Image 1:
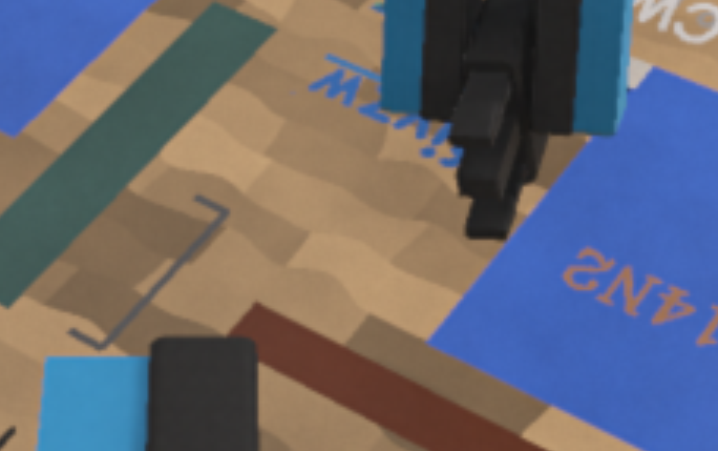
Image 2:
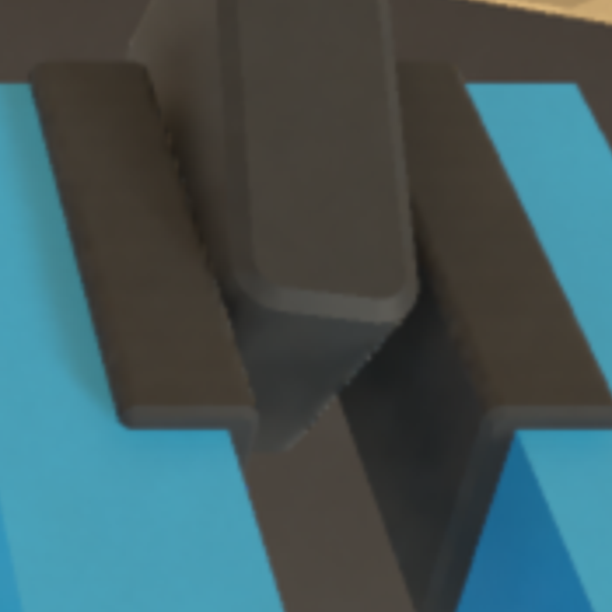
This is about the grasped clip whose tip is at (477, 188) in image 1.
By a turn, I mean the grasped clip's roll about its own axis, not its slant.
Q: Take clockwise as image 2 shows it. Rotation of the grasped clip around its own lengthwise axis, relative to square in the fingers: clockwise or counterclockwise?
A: clockwise
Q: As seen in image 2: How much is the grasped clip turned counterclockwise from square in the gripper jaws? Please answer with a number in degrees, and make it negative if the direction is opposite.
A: -6.8
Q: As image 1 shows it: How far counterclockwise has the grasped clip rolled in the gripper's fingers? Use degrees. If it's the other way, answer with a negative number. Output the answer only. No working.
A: 6.8
